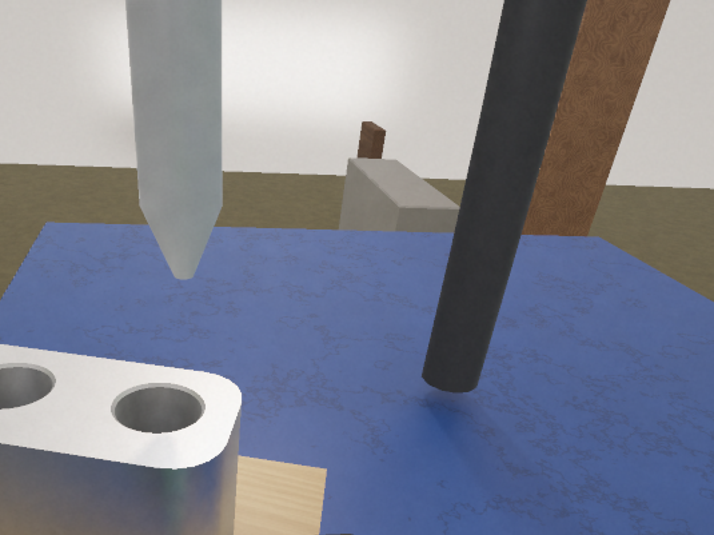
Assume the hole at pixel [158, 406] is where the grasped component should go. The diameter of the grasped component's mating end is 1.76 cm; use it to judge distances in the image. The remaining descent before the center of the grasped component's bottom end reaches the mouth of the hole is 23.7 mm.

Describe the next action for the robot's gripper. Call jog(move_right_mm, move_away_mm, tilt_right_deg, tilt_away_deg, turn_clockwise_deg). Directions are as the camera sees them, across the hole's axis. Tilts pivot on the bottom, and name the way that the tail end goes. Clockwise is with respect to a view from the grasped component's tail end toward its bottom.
jog(-6.0, -17.9, 2, -1, 0)
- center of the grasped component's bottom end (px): (183, 276)
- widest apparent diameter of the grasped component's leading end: 19 px
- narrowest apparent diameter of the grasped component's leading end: 7 px
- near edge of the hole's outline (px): (158, 431)
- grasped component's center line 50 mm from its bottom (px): (174, 16)
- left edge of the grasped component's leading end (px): (174, 276)
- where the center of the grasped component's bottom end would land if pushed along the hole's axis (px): (183, 367)
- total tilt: 2°
